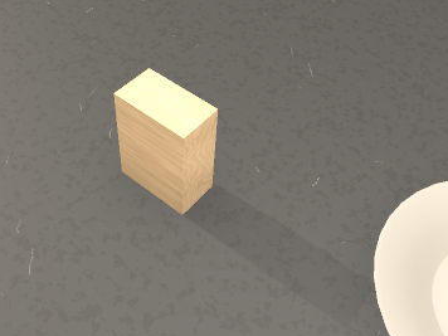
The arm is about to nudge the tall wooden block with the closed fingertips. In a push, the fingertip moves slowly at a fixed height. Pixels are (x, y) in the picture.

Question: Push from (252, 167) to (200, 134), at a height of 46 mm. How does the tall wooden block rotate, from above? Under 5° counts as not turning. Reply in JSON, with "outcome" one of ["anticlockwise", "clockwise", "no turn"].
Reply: {"outcome": "anticlockwise"}
